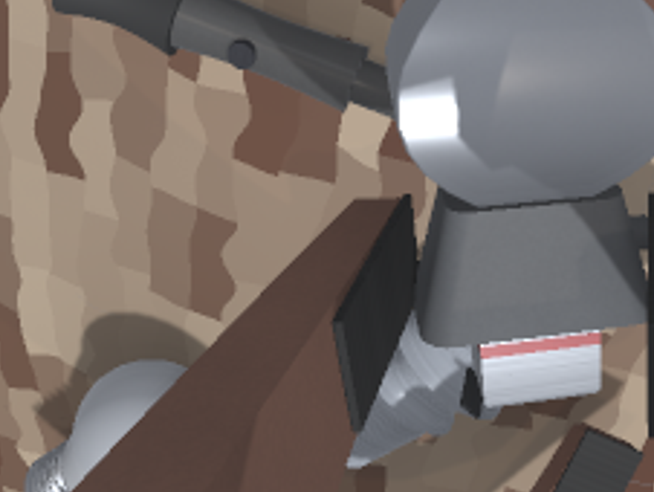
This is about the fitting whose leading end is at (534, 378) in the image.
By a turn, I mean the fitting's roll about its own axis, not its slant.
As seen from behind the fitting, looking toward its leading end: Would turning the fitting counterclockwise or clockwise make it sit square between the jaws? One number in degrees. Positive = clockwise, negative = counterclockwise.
17
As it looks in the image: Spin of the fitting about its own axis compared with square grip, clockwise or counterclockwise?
counterclockwise
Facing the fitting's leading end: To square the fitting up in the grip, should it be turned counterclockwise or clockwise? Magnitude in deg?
17° counterclockwise
